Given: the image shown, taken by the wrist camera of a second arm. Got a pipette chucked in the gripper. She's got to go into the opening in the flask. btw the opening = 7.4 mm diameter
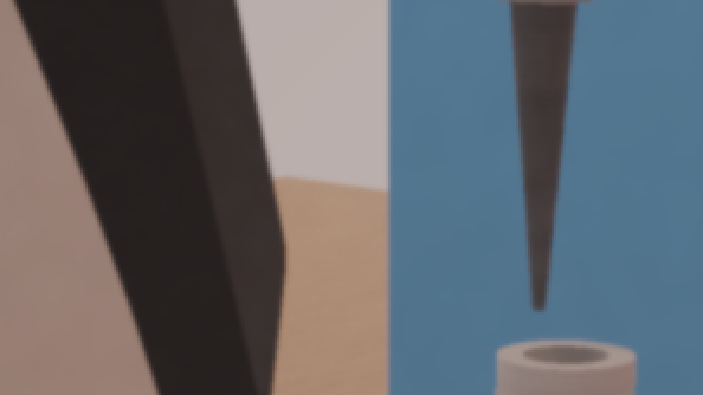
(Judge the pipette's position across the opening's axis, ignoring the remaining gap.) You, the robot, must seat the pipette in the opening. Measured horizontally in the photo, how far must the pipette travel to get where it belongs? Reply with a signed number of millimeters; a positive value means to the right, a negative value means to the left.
+2.4 mm

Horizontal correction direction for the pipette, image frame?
right

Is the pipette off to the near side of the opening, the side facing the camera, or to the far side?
far

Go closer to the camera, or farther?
Closer.
